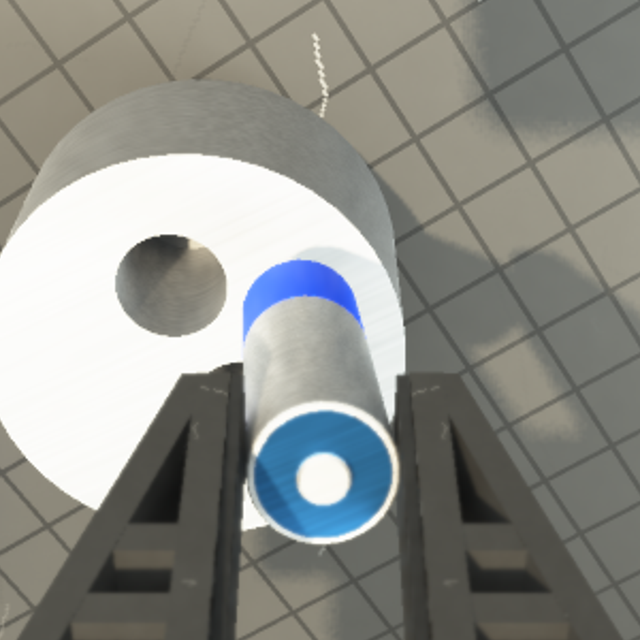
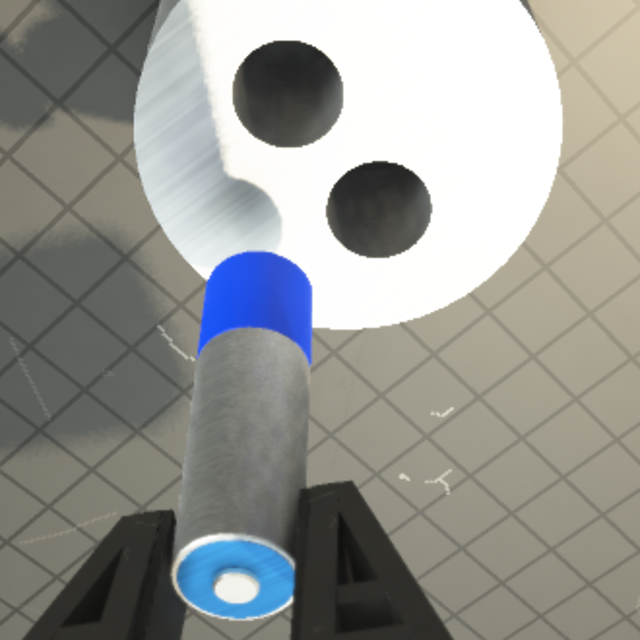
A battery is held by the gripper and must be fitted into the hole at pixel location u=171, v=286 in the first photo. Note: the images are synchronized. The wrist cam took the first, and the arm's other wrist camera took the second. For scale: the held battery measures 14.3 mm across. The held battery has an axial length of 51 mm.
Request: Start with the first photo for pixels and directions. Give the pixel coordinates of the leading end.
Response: (299, 315)
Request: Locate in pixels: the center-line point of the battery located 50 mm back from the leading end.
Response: (323, 475)
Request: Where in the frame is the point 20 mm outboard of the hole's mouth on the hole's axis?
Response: (157, 356)
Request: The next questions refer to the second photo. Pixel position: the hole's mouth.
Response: (379, 210)
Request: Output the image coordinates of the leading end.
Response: (259, 292)
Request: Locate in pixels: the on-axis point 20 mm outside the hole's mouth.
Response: (385, 280)
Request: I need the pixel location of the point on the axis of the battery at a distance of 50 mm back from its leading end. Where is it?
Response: (236, 581)
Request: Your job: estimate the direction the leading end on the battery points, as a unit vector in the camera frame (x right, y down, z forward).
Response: [0.01, -0.72, 0.70]
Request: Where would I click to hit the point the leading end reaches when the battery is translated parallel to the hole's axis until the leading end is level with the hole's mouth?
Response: (262, 246)
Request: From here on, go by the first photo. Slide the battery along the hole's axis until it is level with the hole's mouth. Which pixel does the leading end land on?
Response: (300, 270)
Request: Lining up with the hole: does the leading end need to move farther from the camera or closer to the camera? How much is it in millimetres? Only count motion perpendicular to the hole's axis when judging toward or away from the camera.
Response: Farther, 4.5 mm
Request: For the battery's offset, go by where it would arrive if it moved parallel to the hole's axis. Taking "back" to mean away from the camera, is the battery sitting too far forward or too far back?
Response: too far forward
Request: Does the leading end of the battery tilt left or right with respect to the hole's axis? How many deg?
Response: Left, 2.1 deg
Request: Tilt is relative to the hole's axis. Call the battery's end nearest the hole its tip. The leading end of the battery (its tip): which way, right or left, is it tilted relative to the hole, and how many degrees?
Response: Left, 2.1°
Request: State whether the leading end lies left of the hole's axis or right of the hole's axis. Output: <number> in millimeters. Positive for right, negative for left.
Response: 16.6
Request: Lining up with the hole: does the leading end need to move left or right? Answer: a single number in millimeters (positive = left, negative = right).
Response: 16.6
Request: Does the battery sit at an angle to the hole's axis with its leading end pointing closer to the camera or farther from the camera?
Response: Farther
